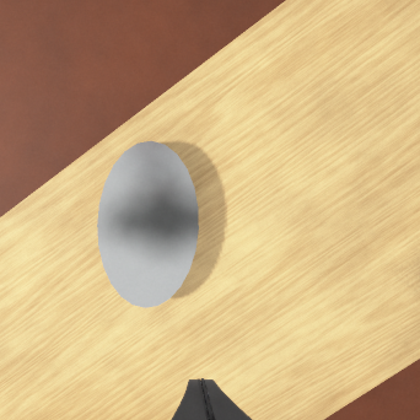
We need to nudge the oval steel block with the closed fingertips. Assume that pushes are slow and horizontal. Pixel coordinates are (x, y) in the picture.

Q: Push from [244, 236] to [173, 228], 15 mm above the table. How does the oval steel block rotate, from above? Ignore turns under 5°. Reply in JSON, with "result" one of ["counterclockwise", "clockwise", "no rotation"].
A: {"result": "no rotation"}

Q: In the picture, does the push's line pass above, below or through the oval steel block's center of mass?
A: Through it

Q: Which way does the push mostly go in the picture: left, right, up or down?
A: left
